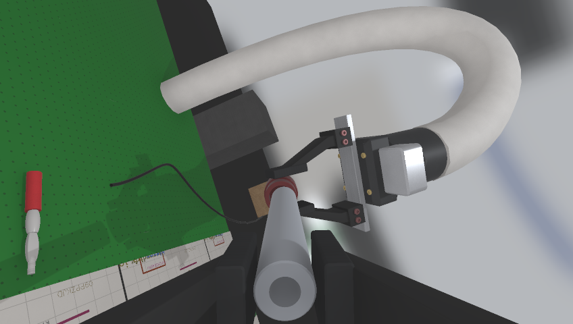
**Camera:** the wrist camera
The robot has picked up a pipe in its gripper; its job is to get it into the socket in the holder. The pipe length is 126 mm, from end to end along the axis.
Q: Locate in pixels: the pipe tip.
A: [283, 198]

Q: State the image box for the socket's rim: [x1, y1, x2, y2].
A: [269, 185, 293, 209]

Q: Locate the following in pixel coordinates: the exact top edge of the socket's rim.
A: [281, 185]

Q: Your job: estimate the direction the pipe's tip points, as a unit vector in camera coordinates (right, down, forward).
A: [-0.01, -0.08, 1.00]

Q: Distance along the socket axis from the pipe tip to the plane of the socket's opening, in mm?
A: Unclear from nearly end-on: about 7 to 29 mm. A look from the side would settle it.

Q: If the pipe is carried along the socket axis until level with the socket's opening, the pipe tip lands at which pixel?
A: [283, 196]

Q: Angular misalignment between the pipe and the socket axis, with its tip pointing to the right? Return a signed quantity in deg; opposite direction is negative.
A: 0.5

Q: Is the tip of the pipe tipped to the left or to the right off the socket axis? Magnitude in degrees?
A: Right, 0.5°

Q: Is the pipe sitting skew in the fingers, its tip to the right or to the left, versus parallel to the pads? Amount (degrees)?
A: Right, 0.3°
